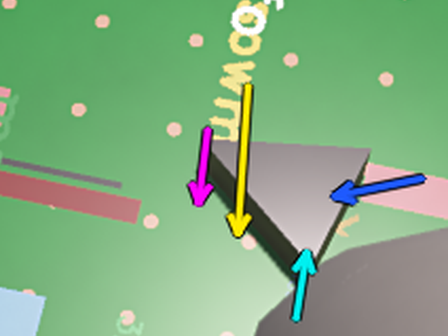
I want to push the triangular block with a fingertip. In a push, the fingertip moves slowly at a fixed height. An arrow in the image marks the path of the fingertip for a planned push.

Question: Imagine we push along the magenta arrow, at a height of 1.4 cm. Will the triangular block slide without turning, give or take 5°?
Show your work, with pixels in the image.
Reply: The push goes from [207, 130] to [198, 202].
In the image, it goes mostly down.
The center of mass is at [292, 198]. Projected to the push's height, it's at [292, 203].
The push's line passes left of the center of mass.
Pushing down, left of the center of mass, turns it counterclockwise.
Answer: No.
